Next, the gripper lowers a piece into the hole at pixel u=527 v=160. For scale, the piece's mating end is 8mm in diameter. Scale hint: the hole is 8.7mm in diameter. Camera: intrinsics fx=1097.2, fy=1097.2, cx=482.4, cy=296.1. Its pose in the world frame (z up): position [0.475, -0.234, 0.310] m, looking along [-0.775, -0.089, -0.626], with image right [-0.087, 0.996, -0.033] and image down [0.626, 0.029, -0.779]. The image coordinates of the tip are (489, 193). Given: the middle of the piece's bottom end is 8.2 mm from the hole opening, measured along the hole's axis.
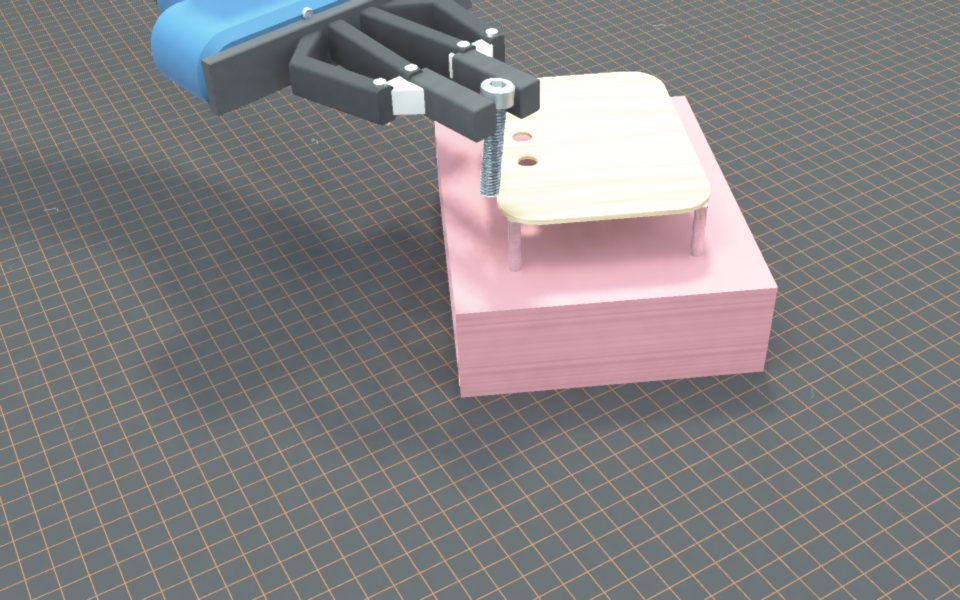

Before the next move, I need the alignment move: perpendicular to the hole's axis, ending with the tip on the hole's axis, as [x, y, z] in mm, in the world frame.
[-37.4, 12.4, 0.0]

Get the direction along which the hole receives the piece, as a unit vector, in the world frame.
[0.00, 0.00, -1.00]

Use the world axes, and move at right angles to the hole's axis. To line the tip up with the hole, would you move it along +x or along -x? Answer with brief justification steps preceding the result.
Move right ≈ 15.4 mm, along [-0.08, 1.00, 0.00]
Move farther from the camera ≈ 36.3 mm, along [-1.00, -0.08, 0.00]
x: 15.4 × -0.08 + 36.3 × -1.0 = -37.5 mm
Answer: -x

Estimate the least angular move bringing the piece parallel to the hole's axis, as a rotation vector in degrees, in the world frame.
[5, 6, 0]

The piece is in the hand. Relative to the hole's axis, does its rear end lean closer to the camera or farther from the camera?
farther

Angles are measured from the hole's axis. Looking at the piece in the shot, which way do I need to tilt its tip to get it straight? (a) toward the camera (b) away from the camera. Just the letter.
b

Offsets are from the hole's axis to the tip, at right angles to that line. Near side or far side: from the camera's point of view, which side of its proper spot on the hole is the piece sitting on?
Near side

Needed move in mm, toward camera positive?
-36.3 mm

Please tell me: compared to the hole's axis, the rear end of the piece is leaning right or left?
right

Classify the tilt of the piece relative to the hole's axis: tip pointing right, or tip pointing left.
left

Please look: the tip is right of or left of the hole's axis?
left

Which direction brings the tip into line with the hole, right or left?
right

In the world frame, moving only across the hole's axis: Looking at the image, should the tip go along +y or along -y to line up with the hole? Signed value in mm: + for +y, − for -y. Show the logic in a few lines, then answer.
Move right ≈ 15.4 mm, along [-0.08, 1.00, 0.00]
Move farther from the camera ≈ 36.3 mm, along [-1.00, -0.08, 0.00]
y: 15.4 × 1.0 + 36.3 × -0.08 = 12.5 mm
Answer: 12.5

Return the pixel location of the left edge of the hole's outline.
(517, 160)

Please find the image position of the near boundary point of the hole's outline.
(527, 165)

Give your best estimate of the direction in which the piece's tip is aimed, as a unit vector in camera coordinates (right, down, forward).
[-0.07, 0.83, 0.55]

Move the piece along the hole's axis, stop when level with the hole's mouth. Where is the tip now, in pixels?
(490, 210)
